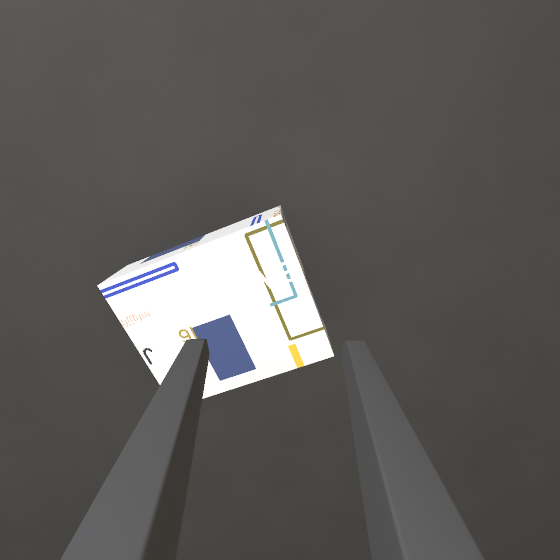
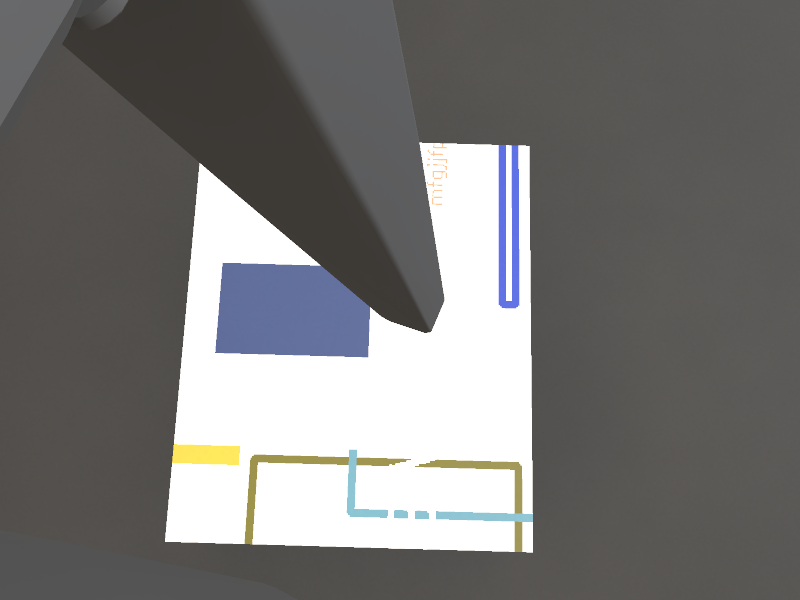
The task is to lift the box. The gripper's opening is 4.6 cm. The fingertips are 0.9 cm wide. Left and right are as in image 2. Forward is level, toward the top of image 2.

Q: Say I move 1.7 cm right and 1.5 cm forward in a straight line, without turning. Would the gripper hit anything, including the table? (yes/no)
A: no
